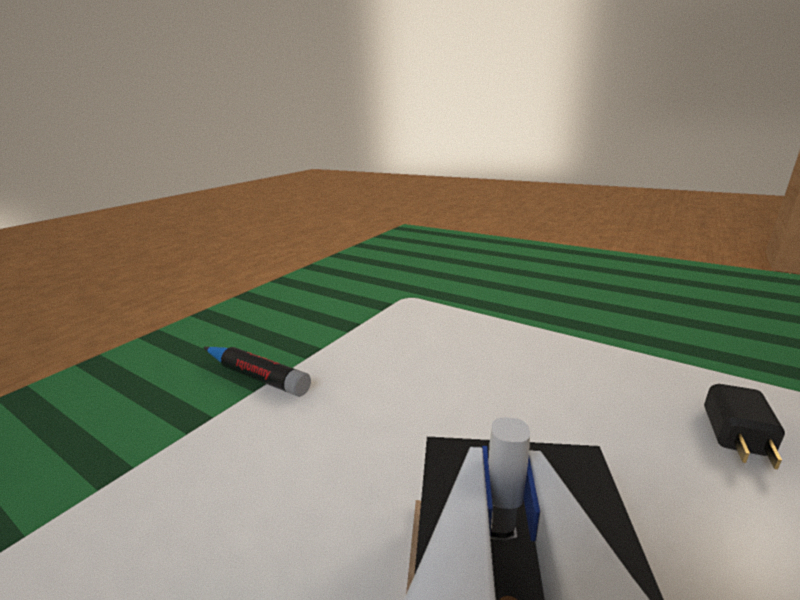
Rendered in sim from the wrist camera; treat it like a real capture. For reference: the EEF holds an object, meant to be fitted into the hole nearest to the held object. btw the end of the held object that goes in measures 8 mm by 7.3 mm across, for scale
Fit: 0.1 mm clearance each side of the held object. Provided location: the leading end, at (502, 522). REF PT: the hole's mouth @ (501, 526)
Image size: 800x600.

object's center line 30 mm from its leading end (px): (508, 451)
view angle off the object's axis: 39°
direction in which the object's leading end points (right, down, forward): [0.04, 0.91, 0.42]
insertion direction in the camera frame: [0.04, 0.91, 0.41]
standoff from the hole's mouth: 2 mm
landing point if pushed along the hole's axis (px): (501, 526)
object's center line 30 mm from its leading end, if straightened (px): (508, 450)
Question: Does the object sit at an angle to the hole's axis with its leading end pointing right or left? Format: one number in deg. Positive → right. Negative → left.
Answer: 0
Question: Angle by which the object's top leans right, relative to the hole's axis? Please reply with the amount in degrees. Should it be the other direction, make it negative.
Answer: 0
